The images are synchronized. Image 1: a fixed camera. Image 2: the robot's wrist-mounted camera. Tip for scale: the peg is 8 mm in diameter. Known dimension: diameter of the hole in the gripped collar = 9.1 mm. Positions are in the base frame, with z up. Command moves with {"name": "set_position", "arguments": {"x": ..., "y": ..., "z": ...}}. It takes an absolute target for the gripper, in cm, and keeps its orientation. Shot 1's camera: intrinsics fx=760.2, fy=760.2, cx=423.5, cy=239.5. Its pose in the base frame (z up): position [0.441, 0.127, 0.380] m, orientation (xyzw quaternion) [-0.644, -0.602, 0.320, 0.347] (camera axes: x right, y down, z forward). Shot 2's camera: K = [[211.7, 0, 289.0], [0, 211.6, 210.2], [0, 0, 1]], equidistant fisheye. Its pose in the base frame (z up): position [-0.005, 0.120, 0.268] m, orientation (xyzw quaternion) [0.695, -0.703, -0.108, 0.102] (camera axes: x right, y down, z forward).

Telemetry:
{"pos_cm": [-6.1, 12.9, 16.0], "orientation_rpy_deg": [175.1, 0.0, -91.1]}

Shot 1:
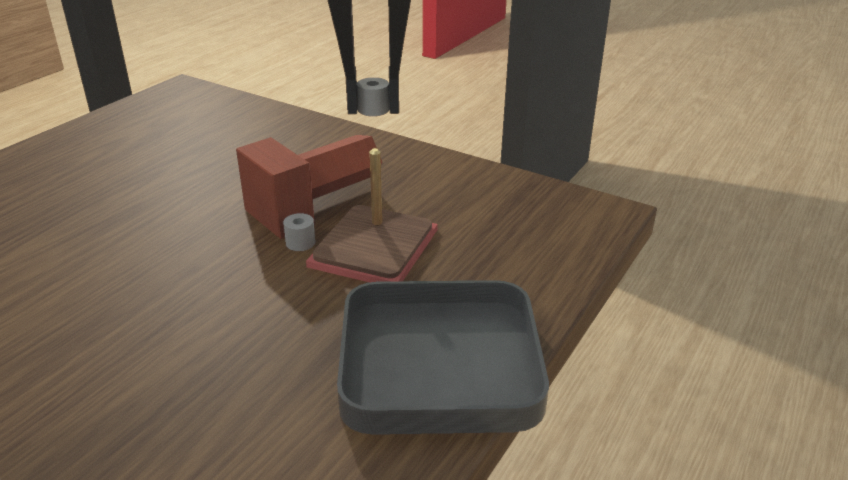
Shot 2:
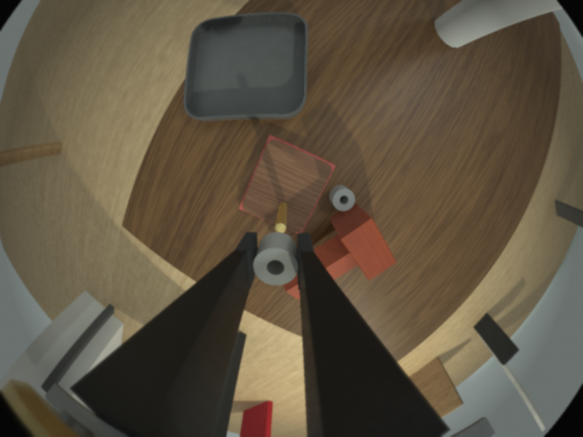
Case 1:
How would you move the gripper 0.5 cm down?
{"name": "set_position", "arguments": {"x": -6.1, "y": 12.9, "z": 15.5}}

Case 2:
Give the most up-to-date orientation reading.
[175.1, 0.0, -91.1]
